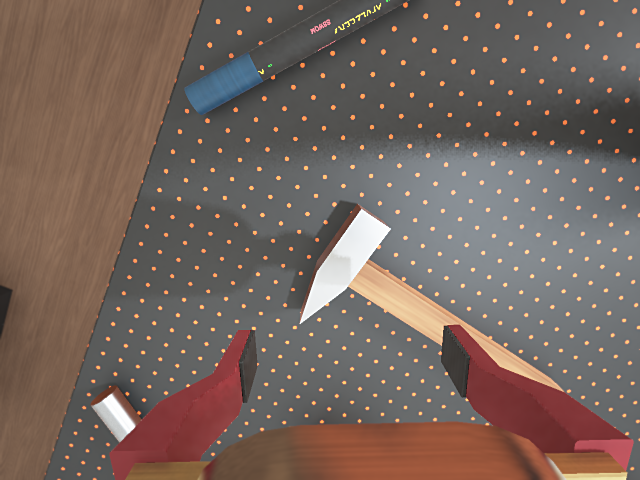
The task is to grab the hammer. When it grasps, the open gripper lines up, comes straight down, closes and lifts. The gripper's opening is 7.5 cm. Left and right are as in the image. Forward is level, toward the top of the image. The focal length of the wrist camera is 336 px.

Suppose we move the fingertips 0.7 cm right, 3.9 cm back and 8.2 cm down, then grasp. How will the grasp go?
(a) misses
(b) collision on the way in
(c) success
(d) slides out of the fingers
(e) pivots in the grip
b
